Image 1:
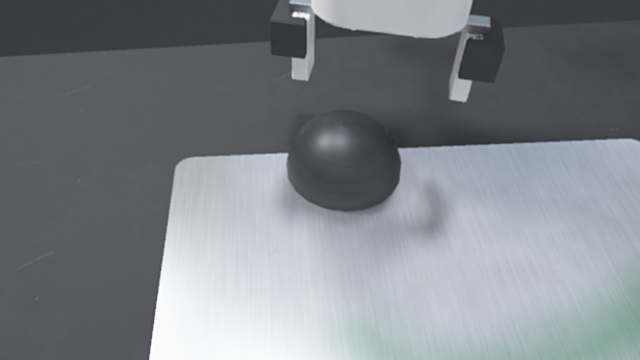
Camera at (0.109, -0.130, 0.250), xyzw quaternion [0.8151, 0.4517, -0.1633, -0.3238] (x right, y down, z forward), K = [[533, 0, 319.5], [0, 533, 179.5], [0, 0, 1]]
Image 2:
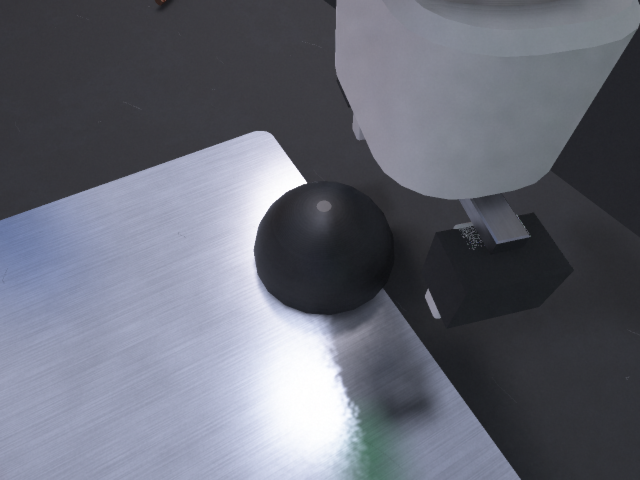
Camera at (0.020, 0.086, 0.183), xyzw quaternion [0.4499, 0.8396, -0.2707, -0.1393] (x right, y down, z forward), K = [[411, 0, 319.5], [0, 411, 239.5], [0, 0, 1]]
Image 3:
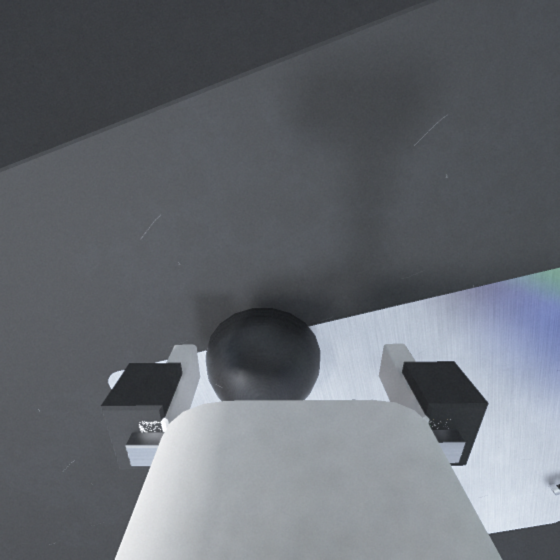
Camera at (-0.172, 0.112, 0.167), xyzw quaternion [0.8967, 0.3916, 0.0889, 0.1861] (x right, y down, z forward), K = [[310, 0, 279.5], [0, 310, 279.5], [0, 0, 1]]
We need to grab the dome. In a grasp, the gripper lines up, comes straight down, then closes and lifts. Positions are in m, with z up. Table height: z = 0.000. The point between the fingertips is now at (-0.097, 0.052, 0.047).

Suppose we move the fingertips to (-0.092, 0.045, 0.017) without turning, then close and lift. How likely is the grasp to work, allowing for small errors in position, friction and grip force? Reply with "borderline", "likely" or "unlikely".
unlikely

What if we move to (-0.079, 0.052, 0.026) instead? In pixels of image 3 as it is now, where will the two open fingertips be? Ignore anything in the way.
(232, 356) and (387, 355)

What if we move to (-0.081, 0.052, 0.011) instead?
(233, 339) and (378, 338)

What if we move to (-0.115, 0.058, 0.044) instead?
(180, 328) and (367, 327)

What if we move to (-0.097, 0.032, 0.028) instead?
(183, 358) and (341, 358)

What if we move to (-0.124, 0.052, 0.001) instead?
(182, 284) and (330, 284)

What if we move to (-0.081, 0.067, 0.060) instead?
(243, 383) and (438, 382)

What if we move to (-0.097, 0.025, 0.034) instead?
(170, 374) and (332, 373)

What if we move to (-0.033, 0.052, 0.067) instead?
(291, 467) and (470, 466)
